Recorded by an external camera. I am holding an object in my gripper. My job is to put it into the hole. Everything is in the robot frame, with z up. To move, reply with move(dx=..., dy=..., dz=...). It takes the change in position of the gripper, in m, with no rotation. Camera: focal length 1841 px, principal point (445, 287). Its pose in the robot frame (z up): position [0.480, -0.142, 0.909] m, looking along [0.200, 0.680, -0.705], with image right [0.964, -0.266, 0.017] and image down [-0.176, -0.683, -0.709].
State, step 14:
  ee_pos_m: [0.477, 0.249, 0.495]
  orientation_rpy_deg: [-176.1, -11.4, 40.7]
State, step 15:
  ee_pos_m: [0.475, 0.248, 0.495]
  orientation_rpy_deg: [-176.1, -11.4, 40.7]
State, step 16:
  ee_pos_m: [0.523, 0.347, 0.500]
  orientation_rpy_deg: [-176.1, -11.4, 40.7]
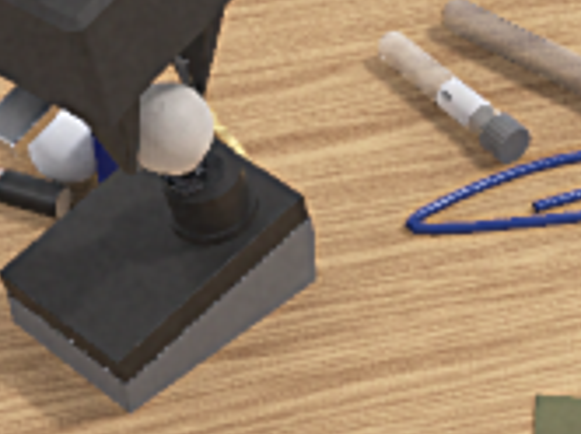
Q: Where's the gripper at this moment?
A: [0.523, 0.347, 0.500]
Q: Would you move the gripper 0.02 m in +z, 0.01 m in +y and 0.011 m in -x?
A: move(dx=-0.011, dy=0.010, dz=0.020)
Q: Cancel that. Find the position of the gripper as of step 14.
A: [0.477, 0.249, 0.495]
